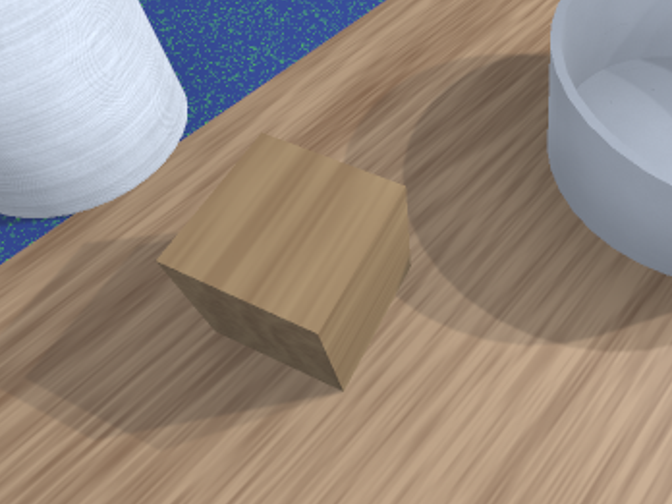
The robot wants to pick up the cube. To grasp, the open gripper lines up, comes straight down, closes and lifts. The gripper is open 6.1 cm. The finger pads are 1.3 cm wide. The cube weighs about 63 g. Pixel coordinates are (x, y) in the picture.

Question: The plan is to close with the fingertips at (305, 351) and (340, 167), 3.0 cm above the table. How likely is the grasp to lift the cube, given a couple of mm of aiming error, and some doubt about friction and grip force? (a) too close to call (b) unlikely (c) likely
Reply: a
